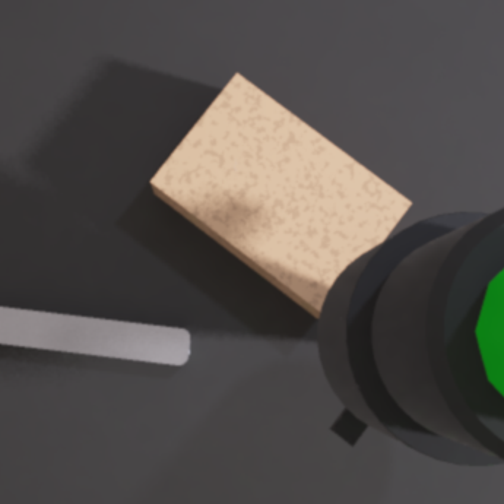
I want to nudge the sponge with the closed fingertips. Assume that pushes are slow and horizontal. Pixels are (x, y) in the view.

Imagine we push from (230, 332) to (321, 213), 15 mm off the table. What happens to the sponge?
It slides, and turns counterclockwise by about 35° (seen from above).

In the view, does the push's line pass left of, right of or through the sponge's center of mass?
Right of it

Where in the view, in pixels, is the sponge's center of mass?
(278, 198)
